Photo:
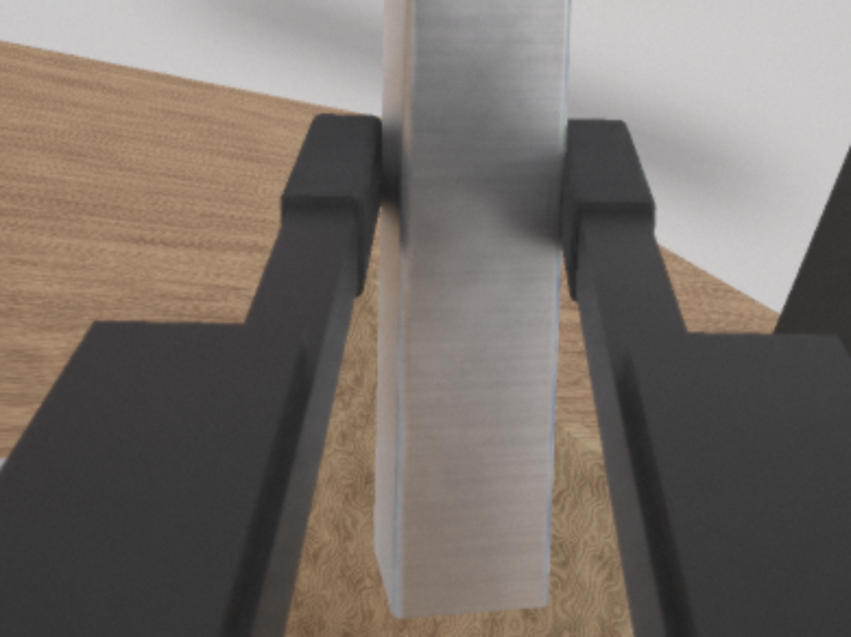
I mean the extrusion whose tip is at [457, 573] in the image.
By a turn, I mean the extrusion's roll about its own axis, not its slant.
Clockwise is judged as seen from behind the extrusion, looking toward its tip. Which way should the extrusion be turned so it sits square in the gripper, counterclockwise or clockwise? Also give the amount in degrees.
Clockwise, 12 deg
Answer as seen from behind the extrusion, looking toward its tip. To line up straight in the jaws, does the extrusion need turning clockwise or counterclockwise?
Clockwise
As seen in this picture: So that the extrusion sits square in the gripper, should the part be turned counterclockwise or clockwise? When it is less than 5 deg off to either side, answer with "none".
Clockwise
